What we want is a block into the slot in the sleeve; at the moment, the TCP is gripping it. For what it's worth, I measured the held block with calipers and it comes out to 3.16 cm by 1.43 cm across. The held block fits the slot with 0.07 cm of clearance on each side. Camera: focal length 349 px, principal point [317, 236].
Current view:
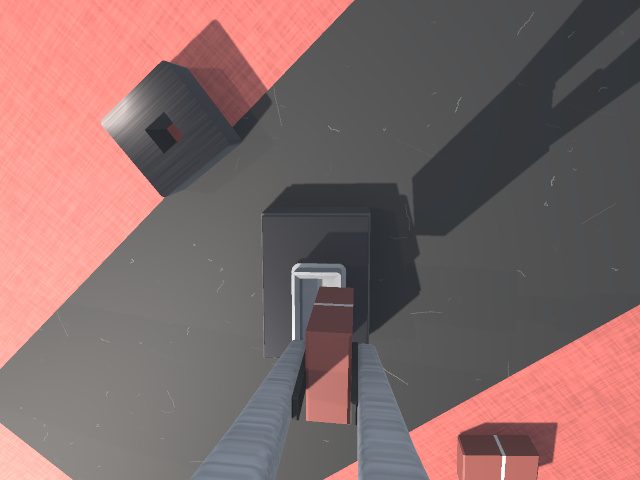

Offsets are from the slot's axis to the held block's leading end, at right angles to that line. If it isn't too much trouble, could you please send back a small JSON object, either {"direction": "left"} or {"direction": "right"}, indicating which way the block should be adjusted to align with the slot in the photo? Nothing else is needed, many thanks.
{"direction": "left"}
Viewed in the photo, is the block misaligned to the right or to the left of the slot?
Right
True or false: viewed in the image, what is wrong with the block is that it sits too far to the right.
True
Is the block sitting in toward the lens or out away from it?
in
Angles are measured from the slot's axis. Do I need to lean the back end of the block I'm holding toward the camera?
Yes.
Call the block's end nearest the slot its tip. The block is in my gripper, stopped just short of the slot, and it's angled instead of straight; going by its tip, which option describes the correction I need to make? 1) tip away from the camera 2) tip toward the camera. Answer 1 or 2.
1
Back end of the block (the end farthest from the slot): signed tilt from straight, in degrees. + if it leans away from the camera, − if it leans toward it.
6°
